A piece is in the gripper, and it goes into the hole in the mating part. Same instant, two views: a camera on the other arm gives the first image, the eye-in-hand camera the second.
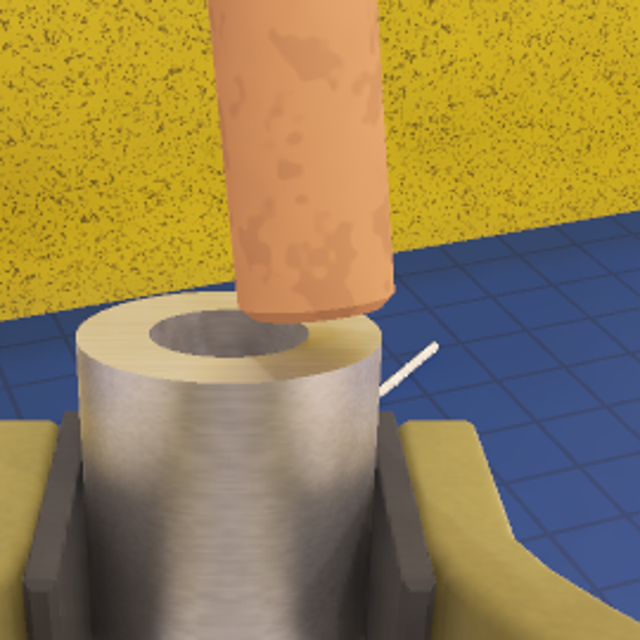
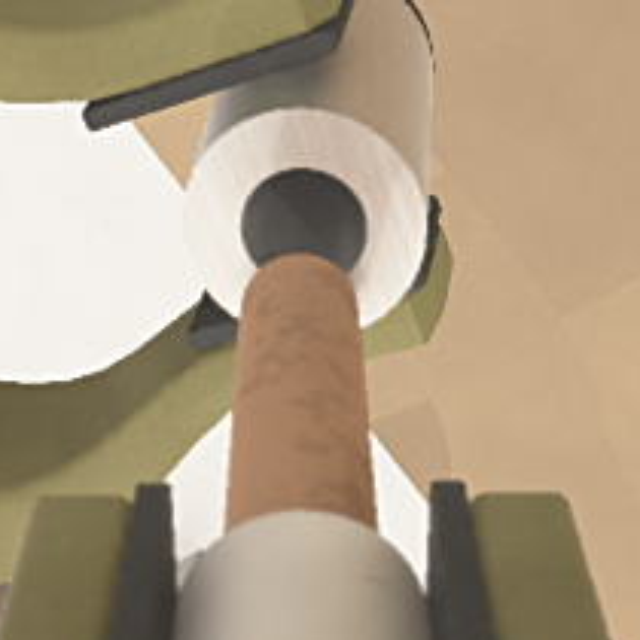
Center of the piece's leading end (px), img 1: x=316, y=310
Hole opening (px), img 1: x=228, y=332
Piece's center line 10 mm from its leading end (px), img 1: x=303, y=149
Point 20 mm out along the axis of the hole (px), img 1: x=228, y=9
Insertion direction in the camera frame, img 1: [0.00, 0.89, 0.46]
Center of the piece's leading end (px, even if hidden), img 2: x=299, y=309
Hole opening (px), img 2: x=303, y=229
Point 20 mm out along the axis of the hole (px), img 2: x=284, y=348
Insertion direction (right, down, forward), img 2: [0.07, -0.67, 0.74]
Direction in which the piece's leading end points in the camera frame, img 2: [-0.01, -0.56, 0.83]
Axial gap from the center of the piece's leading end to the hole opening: 2.2 mm
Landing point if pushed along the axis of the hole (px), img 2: x=301, y=297
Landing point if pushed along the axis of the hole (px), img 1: x=315, y=343
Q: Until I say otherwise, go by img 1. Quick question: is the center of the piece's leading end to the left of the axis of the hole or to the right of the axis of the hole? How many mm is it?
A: 5.8 mm right
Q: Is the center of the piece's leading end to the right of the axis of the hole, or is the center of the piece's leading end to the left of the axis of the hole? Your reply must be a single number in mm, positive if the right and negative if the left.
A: 5.8
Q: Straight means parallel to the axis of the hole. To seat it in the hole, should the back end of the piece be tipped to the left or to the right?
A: right
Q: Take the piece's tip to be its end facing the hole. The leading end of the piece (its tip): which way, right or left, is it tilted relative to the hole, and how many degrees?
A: Right, 6°
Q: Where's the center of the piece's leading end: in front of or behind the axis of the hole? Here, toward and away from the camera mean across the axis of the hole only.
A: In front
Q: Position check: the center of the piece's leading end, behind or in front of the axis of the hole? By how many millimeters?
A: 2.2 mm in front
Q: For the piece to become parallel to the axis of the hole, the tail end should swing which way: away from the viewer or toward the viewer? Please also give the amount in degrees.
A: 7° toward
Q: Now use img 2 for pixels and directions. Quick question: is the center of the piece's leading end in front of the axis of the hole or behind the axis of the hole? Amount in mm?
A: 6.1 mm behind
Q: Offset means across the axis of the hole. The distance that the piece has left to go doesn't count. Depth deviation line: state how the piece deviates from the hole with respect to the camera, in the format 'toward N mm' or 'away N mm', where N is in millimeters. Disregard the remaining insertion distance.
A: away 6.1 mm
